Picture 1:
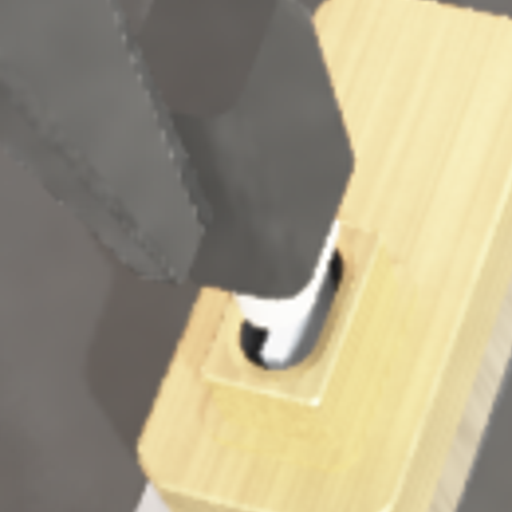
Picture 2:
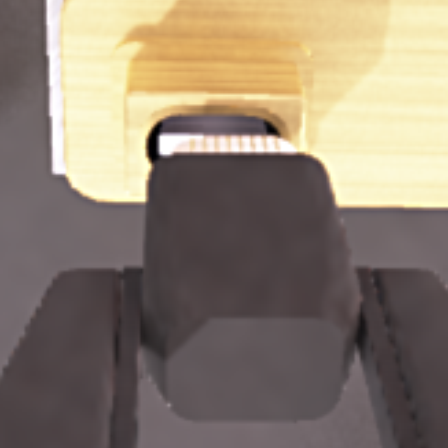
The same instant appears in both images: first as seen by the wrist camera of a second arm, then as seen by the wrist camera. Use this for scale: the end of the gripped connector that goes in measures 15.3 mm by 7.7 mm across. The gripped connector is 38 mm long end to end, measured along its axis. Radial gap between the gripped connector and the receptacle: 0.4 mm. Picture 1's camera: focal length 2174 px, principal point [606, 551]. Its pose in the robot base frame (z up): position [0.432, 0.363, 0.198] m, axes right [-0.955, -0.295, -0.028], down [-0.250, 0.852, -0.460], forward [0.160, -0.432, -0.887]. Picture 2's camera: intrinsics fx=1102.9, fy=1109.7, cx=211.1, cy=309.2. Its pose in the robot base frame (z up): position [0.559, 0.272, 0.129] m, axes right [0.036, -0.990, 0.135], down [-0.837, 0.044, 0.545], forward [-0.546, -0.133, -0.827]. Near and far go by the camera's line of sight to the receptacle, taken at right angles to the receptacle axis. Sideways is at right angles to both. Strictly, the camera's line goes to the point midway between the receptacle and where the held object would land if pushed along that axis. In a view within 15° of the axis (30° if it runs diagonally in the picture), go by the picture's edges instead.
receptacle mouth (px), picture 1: [291, 302]
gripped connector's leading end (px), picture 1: [289, 262]
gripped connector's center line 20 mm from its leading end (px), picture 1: [246, 155]
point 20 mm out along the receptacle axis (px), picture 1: [250, 200]
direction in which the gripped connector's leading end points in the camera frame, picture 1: [0.06, 0.37, 0.93]
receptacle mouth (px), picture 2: [214, 148]
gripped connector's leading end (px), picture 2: [232, 167]
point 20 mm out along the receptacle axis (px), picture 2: [220, 233]
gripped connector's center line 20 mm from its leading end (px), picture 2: [242, 258]
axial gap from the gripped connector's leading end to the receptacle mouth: 5 mm
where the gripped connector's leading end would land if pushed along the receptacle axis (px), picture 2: [230, 148]
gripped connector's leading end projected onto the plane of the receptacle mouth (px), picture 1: [298, 285]
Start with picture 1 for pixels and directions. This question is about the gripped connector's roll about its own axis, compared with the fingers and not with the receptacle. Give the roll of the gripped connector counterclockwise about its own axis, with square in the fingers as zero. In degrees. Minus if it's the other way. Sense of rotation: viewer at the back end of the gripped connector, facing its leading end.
0
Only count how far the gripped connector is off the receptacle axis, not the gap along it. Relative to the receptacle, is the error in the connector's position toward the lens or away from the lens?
Away from the lens
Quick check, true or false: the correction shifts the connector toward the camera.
True
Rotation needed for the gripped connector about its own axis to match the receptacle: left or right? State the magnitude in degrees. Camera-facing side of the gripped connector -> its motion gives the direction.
1 deg left
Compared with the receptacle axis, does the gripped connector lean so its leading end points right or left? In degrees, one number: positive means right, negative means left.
0
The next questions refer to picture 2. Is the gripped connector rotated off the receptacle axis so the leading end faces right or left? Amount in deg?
0 deg
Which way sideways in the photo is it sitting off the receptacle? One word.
right
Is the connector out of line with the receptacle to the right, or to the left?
right
